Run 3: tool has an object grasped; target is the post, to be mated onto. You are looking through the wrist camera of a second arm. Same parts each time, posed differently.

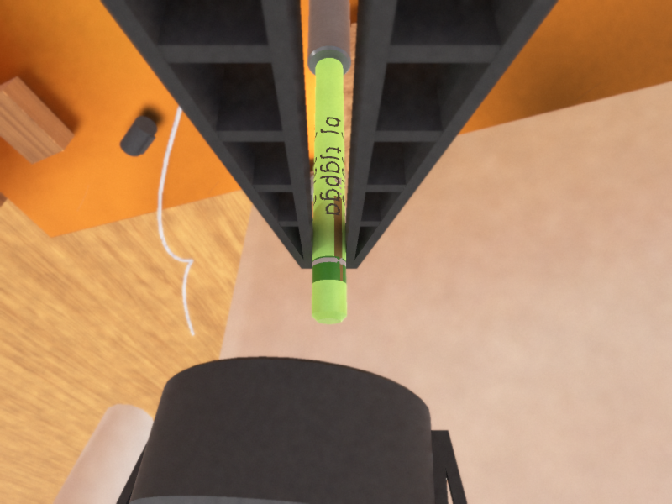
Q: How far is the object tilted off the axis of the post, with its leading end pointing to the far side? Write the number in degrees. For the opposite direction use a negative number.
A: 14
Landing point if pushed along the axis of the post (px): (299, 326)
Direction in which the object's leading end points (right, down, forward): [0.07, -0.79, 0.61]

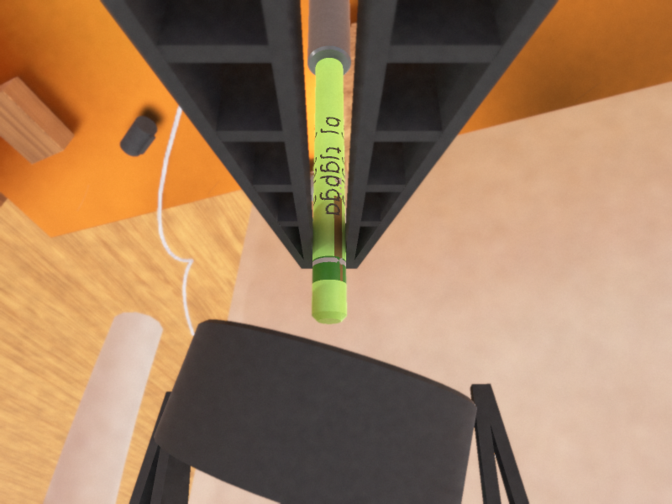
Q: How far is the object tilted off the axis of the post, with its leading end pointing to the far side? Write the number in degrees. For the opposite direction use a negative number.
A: -3
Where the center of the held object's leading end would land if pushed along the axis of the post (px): (333, 315)
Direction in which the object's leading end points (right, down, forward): [0.28, -0.90, 0.34]

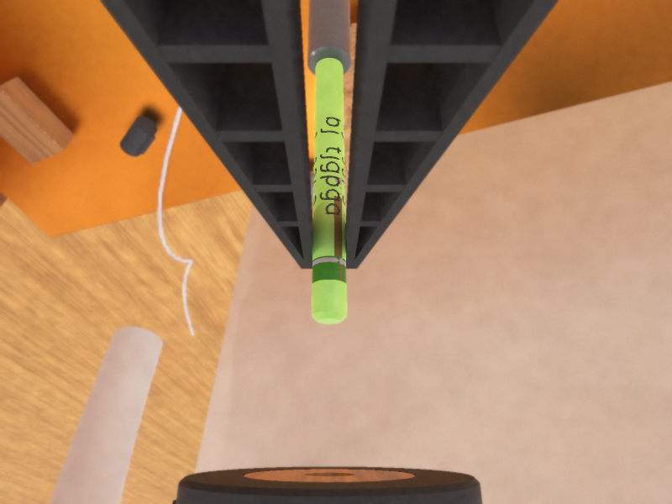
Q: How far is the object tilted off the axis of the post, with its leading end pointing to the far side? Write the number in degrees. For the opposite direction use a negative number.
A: 0
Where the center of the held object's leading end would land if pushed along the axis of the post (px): (329, 321)
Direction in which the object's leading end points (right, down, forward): [0.00, -0.92, 0.40]

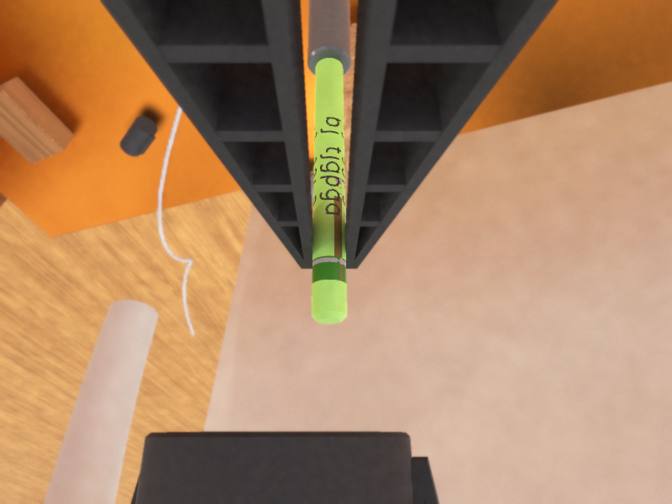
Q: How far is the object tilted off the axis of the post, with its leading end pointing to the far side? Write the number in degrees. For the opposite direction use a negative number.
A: 0
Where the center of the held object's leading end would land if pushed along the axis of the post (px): (285, 330)
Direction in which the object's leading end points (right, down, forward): [0.00, -0.92, 0.40]

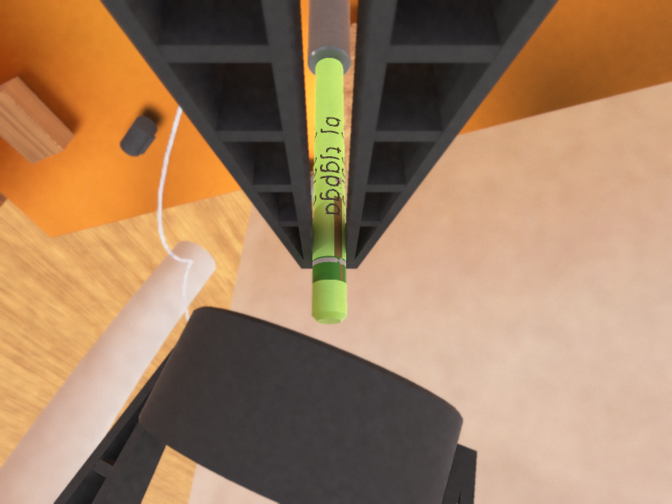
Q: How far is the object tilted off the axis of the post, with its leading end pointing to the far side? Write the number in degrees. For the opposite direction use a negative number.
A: -2
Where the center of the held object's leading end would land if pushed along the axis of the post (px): (324, 315)
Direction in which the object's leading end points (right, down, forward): [0.37, -0.86, 0.35]

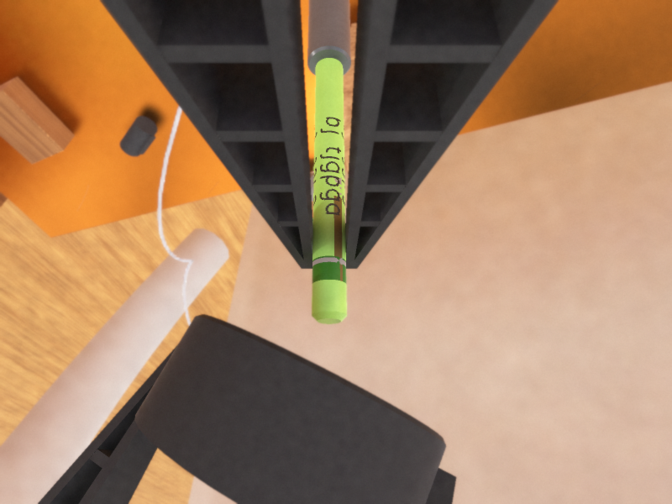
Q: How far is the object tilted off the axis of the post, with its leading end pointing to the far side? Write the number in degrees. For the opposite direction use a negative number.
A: -3
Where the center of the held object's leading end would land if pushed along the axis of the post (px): (318, 319)
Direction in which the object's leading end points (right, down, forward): [0.44, -0.84, 0.32]

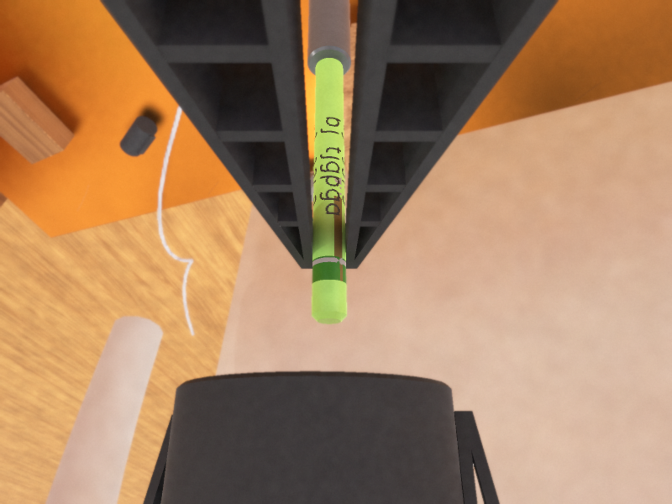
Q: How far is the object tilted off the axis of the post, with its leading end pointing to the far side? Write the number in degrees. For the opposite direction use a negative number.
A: 0
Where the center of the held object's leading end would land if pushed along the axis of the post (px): (316, 322)
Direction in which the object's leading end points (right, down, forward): [0.00, -0.92, 0.40]

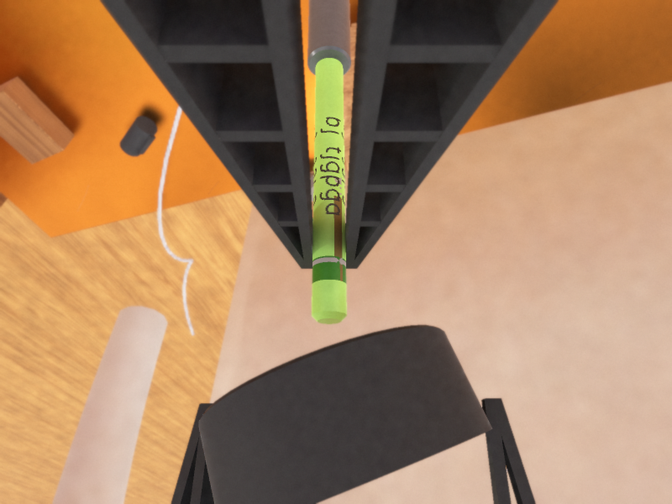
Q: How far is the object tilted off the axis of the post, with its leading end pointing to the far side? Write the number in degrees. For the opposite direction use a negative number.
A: 5
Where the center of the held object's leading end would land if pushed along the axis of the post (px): (326, 326)
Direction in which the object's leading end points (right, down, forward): [-0.34, -0.83, 0.45]
